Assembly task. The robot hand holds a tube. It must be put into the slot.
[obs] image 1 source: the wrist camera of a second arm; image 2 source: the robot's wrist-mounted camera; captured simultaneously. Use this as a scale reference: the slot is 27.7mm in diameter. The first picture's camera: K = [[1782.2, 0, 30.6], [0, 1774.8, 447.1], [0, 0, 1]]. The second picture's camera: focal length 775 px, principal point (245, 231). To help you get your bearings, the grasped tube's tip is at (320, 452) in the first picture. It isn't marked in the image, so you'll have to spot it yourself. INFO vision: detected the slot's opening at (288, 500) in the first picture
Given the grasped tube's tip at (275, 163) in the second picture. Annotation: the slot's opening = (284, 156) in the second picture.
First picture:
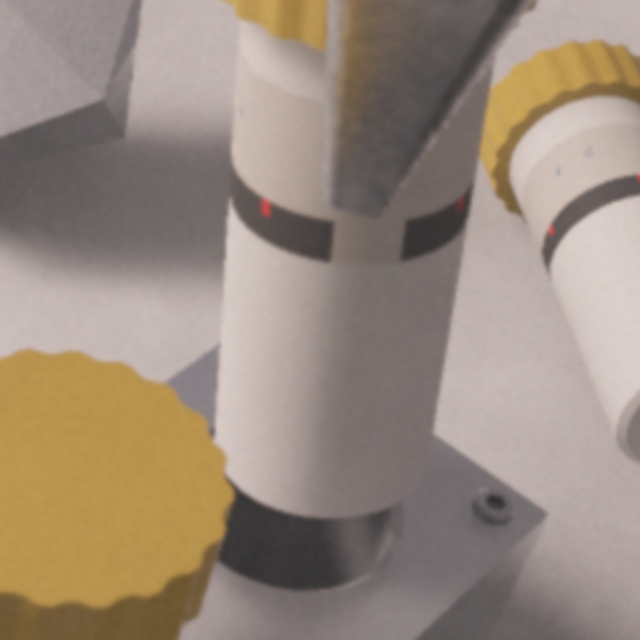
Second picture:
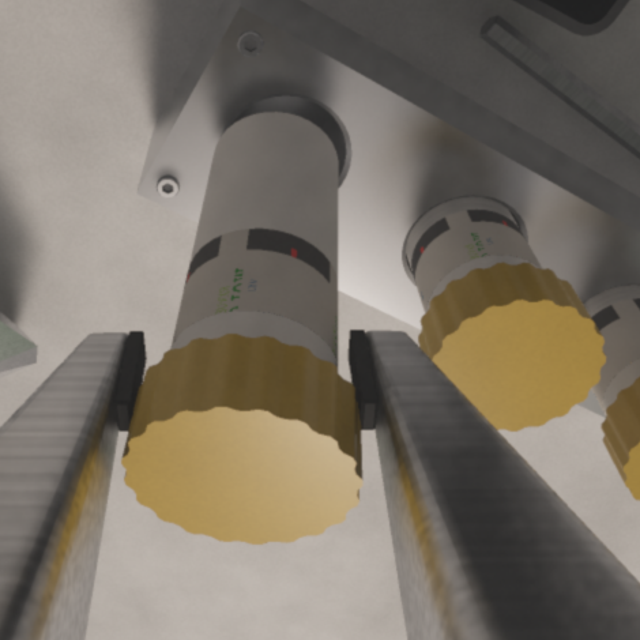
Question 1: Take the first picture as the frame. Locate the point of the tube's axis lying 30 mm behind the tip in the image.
(342, 255)

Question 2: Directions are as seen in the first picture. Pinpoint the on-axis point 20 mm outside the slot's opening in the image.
(324, 392)

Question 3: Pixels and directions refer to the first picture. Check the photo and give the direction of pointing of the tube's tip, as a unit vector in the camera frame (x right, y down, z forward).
[0.02, 0.76, 0.65]

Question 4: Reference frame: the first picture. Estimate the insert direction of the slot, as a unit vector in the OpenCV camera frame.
[-0.11, 0.67, 0.73]

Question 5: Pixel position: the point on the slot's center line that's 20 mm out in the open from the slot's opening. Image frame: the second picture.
(288, 200)

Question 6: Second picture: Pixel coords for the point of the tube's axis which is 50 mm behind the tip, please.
(256, 339)

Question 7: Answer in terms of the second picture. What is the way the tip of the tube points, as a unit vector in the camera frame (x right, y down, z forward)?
[0.09, -0.64, 0.76]

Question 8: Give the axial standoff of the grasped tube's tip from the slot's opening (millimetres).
7.7 mm

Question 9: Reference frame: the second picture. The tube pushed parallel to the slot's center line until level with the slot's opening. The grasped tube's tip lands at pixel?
(274, 148)

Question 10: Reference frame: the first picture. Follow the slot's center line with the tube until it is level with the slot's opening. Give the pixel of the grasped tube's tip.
(307, 492)

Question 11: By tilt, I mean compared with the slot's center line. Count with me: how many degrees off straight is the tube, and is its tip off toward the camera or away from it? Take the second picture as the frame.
8.4 degrees, toward the camera.

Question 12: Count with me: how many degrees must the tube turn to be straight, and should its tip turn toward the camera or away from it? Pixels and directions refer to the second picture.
8.4 degrees, away from the camera.

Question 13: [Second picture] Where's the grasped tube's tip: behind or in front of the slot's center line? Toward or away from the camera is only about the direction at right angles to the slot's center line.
in front

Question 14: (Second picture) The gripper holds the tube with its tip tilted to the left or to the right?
The tip is tilted to the right.

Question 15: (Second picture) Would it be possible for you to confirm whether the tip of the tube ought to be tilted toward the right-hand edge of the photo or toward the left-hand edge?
It ought to be tilted toward the left-hand edge.

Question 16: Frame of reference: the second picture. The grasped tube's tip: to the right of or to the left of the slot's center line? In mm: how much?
left, 2.1 mm

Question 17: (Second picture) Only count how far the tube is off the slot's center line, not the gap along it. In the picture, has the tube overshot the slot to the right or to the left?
It has overshot to the left.

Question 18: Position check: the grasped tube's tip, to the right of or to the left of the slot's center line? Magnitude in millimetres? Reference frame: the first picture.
right, 1.9 mm

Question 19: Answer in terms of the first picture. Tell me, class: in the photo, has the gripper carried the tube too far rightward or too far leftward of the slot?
It has carried it too far rightward.
